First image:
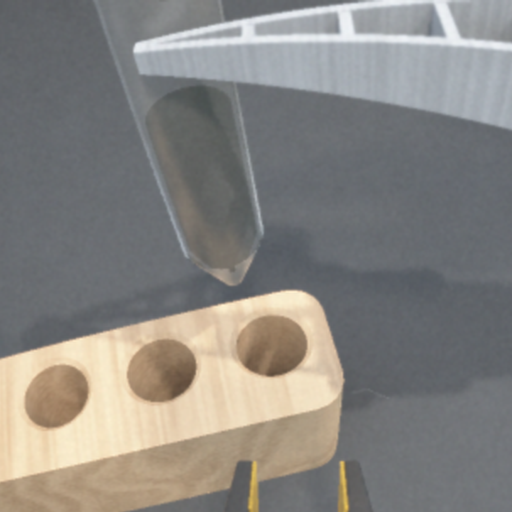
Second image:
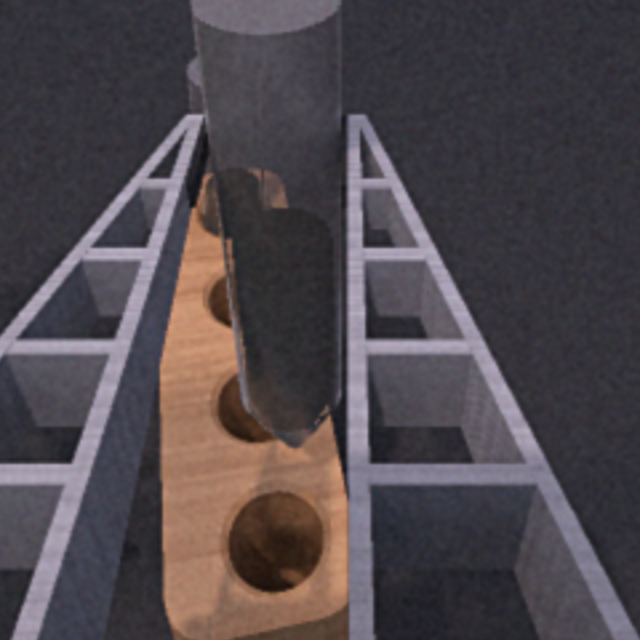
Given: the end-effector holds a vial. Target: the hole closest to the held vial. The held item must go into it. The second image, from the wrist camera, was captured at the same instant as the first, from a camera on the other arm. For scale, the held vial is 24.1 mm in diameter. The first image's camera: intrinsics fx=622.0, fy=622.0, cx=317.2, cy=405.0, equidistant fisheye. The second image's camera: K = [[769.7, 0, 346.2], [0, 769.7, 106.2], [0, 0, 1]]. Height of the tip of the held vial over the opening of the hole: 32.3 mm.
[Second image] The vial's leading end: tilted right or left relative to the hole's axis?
Right

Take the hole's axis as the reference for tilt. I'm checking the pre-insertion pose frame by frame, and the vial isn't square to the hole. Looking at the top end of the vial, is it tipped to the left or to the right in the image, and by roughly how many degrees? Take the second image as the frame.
To the left, about 2°

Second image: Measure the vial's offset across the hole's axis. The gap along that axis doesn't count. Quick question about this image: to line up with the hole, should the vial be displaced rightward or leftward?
It should be displaced leftward.

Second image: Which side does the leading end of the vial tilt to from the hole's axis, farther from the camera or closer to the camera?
Closer

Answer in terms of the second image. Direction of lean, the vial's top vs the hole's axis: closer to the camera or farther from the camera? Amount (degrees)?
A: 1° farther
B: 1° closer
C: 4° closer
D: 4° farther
D

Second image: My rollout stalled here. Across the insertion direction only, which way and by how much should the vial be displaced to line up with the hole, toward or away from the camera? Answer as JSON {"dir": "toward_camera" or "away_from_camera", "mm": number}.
{"dir": "toward_camera", "mm": 9.7}

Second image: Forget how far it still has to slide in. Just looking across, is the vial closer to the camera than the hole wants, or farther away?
farther away
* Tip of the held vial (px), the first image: (233,277)
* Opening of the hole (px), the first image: (271,342)
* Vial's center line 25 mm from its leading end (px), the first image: (219,228)
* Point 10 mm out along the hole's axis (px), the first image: (269,326)
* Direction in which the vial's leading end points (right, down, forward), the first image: [0.05, 0.39, 0.92]
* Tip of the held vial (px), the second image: (295,437)
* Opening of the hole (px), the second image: (276,536)
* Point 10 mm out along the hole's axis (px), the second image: (275,519)
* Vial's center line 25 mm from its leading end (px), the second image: (291,376)
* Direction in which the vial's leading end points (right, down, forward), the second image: [0.00, 0.82, 0.57]
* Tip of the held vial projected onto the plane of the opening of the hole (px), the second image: (296,497)
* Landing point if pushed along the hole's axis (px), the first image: (242,331)
